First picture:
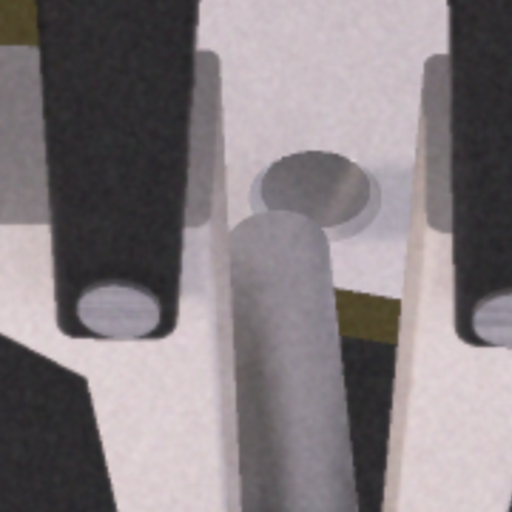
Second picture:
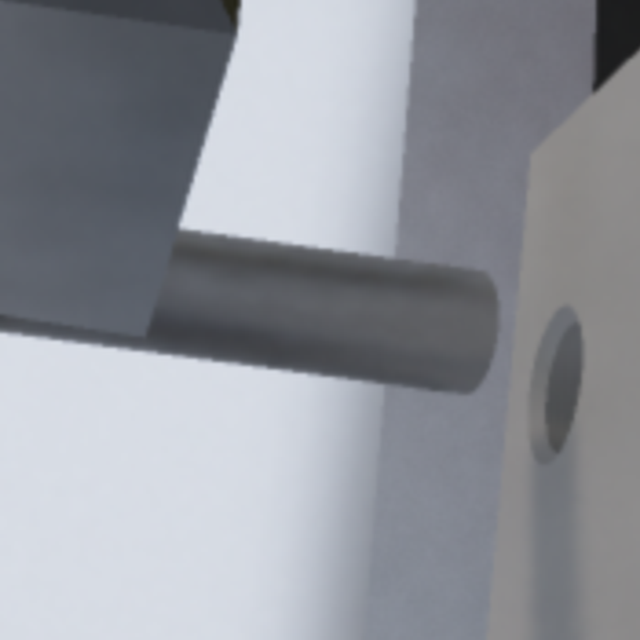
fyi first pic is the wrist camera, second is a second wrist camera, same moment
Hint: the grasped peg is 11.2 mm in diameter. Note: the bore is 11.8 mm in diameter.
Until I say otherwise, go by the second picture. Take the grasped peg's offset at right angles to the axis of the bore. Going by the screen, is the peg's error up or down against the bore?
The error is up on the screen.
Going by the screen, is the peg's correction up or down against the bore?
The correction is down on the screen.
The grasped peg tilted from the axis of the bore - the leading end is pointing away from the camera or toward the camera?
Away
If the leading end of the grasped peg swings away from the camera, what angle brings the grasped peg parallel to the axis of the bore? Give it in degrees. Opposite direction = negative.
-8
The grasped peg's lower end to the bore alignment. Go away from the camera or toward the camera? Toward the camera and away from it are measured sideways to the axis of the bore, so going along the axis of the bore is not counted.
Toward
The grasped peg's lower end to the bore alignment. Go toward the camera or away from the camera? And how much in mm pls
2.0 mm toward
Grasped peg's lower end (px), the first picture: (275, 252)
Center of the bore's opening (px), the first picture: (315, 199)
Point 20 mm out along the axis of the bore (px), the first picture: (311, 349)
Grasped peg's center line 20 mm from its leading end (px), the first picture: (287, 392)
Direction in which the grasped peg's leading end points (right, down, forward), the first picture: [-0.06, -0.82, 0.57]
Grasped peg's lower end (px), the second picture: (471, 332)
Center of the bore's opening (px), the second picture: (554, 385)
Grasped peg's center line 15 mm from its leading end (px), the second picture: (308, 310)
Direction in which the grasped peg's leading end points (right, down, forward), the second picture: [0.99, 0.14, 0.07]
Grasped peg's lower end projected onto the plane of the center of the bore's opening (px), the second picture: (553, 345)
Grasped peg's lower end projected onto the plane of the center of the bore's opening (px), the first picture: (277, 199)
